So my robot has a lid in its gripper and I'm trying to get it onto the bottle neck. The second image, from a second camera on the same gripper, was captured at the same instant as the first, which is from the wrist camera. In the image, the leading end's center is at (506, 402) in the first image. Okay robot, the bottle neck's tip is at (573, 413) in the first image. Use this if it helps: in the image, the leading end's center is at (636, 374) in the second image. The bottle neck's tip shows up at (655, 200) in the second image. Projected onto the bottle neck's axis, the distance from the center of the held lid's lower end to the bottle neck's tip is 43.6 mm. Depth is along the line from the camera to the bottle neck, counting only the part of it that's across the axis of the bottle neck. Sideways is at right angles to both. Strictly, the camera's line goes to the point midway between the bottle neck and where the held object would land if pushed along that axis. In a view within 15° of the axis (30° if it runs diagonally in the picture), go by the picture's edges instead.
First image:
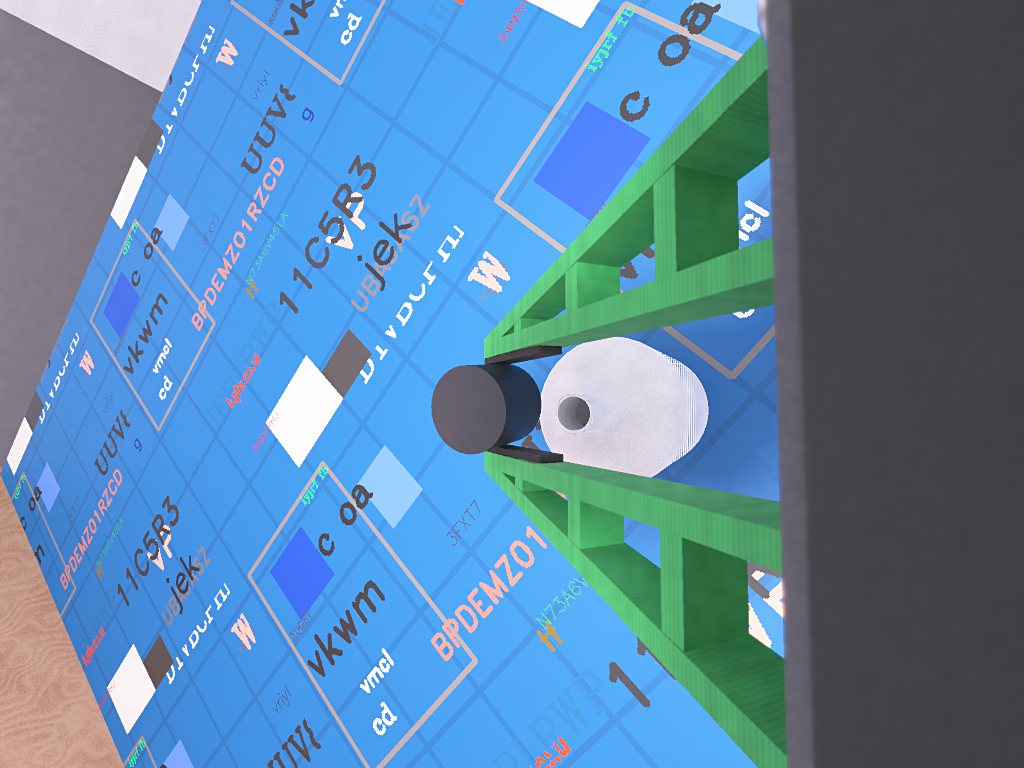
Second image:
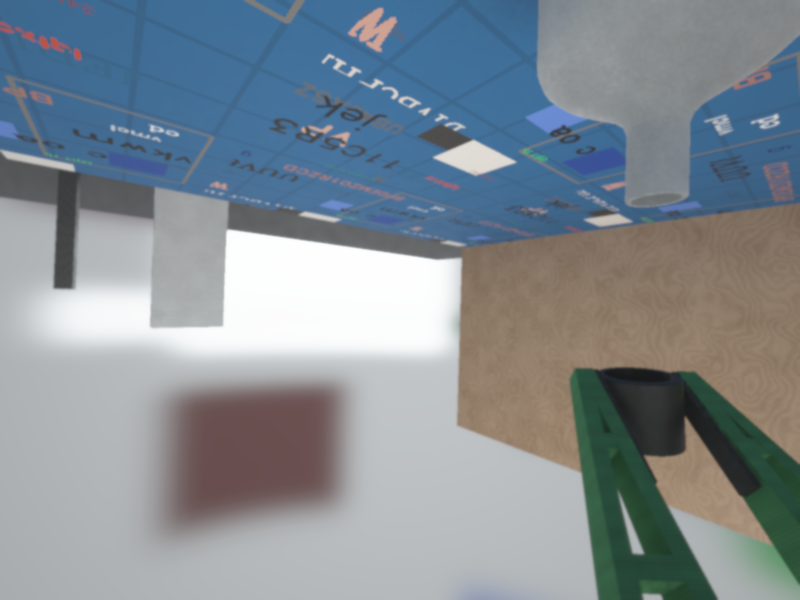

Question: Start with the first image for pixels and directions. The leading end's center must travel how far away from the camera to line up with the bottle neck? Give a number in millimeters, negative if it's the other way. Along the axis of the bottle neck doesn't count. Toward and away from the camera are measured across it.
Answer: -0.6
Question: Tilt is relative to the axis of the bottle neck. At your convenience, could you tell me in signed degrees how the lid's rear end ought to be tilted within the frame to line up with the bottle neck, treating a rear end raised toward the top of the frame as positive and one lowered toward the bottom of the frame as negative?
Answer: +5°
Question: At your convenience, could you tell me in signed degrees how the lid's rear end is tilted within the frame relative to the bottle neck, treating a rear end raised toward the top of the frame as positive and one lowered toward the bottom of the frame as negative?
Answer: -5°
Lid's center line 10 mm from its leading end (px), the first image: (483, 407)
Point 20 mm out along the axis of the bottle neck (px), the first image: (548, 414)
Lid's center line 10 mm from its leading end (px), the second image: (638, 414)
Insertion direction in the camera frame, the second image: [0.03, -1.00, 0.01]
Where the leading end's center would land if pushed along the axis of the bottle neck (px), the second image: (640, 200)
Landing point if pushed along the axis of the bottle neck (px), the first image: (571, 402)
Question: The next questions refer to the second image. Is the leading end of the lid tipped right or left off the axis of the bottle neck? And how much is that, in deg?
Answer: Left, 3°
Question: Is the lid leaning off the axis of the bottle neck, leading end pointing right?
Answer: No
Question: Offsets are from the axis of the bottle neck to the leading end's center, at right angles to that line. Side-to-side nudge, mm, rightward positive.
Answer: 3.1 mm
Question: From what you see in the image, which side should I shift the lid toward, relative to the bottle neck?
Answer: The right
